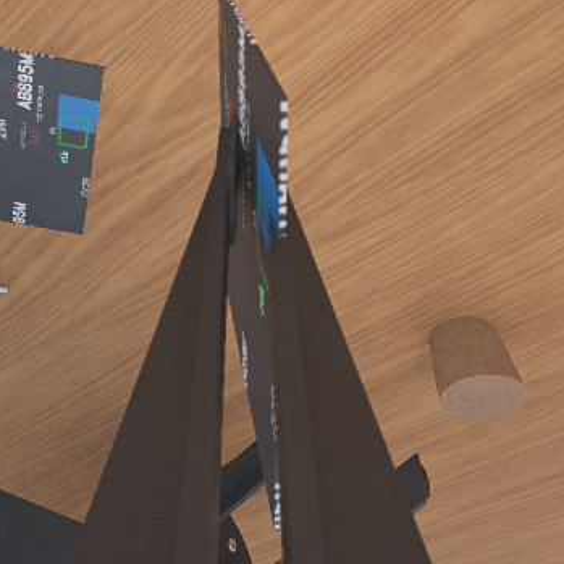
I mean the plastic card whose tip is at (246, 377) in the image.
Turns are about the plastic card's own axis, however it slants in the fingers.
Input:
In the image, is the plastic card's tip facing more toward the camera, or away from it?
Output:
Away
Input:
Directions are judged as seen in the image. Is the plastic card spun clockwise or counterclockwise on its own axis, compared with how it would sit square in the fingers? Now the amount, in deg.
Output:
12 degrees counterclockwise
